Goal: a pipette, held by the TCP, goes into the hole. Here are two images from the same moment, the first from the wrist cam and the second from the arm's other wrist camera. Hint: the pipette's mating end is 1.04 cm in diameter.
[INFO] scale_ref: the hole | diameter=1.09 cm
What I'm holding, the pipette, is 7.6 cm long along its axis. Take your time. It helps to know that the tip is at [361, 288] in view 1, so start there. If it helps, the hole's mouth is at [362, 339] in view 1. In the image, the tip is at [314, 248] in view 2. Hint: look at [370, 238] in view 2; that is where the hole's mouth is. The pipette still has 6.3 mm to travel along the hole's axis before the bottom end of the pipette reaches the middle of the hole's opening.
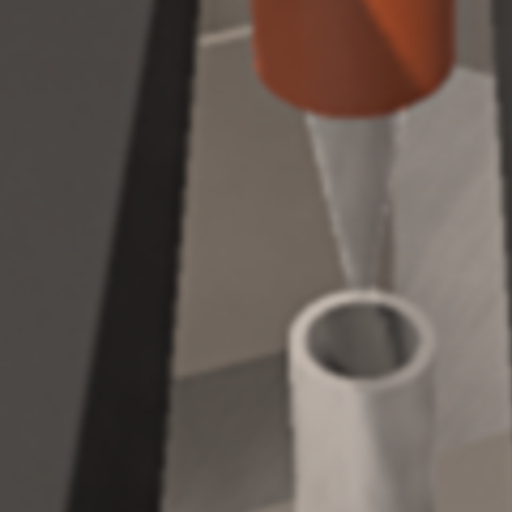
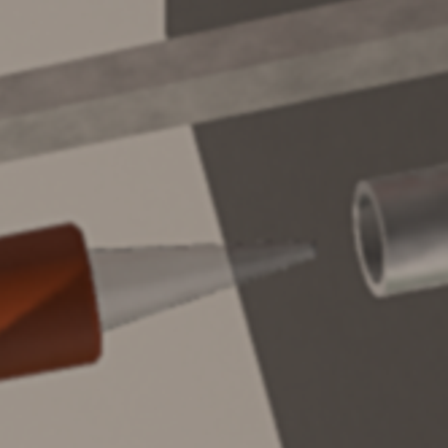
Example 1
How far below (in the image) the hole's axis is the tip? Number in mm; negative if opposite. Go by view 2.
-0.1
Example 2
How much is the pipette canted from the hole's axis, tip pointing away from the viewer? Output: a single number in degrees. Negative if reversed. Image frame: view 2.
0.2
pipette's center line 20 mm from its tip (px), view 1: [356, 121]
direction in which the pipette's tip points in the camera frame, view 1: [0.06, 0.82, 0.56]
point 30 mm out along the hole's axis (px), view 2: [112, 287]
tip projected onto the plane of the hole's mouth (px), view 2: [369, 238]
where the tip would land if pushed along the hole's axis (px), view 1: [362, 338]
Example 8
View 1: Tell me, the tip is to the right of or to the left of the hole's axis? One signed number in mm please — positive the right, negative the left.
0.0
